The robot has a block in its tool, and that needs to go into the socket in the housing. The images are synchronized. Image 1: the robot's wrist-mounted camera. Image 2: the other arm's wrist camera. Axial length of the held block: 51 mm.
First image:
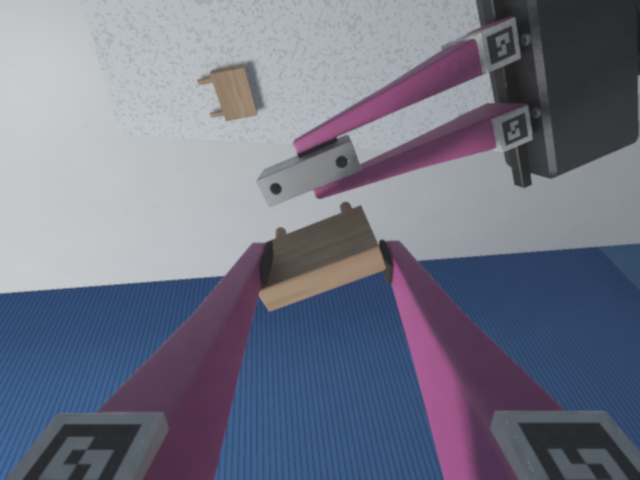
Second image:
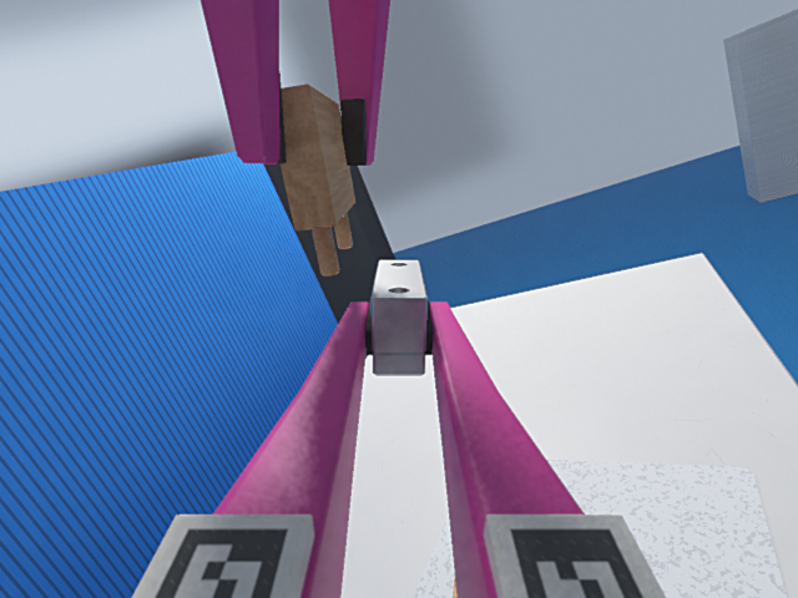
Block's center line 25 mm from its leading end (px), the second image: (324, 184)
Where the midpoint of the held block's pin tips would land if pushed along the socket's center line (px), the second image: (339, 271)

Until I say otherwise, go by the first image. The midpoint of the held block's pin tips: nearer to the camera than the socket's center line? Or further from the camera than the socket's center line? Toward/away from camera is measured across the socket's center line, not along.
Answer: Further

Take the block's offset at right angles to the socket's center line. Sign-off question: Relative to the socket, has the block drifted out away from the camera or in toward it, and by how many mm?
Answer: Out away from the camera, 20.9 mm

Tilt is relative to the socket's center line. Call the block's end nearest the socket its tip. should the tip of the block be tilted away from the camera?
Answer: yes

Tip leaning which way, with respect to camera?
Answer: Toward the camera.
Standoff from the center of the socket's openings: 4.3 mm
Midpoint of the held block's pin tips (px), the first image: (312, 218)

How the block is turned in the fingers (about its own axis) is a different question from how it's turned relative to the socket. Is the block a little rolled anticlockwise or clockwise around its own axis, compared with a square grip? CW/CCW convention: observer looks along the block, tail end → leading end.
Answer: Anticlockwise
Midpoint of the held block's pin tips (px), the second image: (339, 259)
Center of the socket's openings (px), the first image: (308, 175)
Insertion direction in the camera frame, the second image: [0.00, 0.96, 0.29]

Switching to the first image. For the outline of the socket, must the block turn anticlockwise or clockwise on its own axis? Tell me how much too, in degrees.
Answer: 1° anticlockwise
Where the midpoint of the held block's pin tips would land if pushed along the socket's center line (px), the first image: (312, 215)

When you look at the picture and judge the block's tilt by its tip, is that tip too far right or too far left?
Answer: The tip is too far left.

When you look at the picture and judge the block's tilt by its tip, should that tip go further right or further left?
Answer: The tip should go further right.
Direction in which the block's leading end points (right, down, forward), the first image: [-0.09, -0.52, 0.85]
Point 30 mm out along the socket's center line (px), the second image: (399, 181)
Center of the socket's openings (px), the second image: (399, 275)
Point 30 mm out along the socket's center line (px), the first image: (305, 194)

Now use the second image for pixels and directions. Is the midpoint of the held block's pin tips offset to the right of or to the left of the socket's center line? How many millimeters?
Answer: 19.9 mm left
